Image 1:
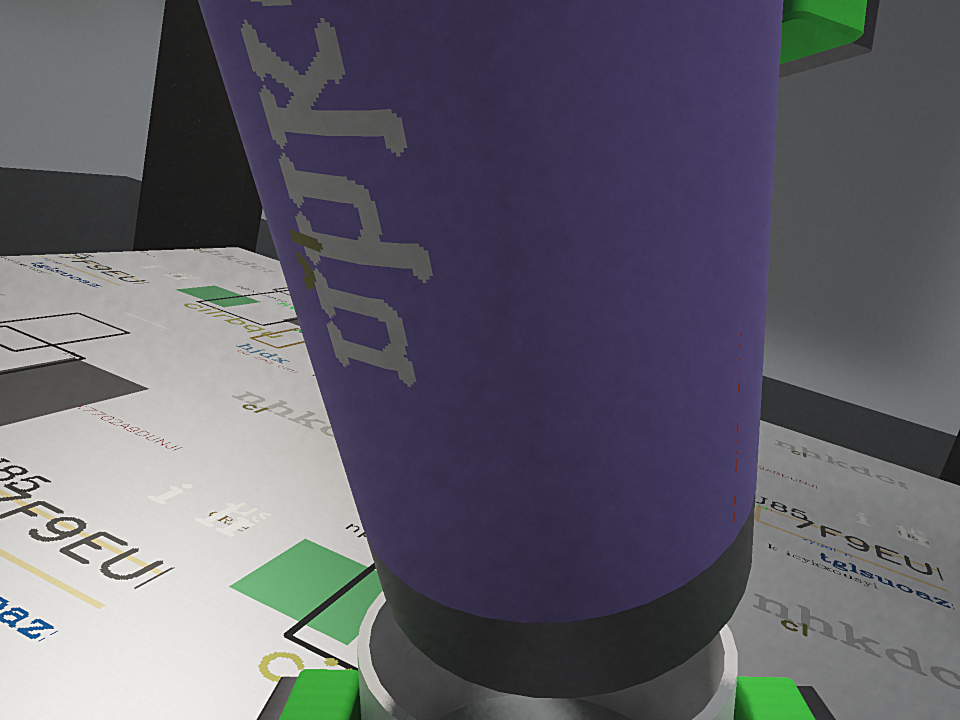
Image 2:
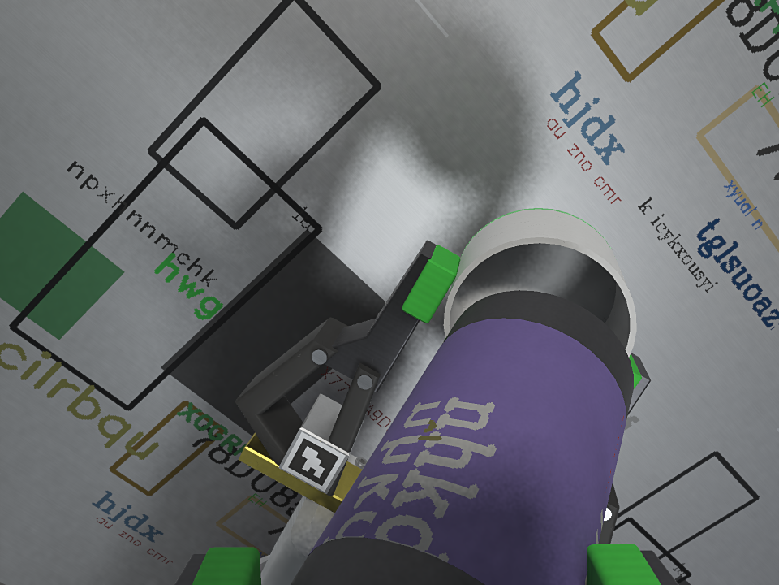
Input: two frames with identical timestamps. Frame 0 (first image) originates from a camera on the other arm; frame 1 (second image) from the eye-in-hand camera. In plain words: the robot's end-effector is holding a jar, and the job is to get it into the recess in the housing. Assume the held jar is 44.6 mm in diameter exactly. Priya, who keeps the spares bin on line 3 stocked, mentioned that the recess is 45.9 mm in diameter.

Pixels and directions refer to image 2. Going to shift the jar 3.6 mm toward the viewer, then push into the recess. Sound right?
Not yet. Tilt the jar's back end 15.7 degrees to the right and 10.9 degrees toward the viewer, pivoting on its leading end. Then make that move, and slide it straight in.
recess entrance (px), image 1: (544, 629)
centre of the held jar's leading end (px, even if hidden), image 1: (561, 545)
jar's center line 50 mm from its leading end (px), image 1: (511, 155)
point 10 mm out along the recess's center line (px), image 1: (545, 562)
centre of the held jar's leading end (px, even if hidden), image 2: (538, 364)
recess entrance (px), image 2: (537, 327)
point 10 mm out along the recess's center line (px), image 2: (538, 344)
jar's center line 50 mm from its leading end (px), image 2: (470, 526)
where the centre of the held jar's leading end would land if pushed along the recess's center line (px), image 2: (537, 340)
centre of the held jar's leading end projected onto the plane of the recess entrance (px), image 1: (559, 644)
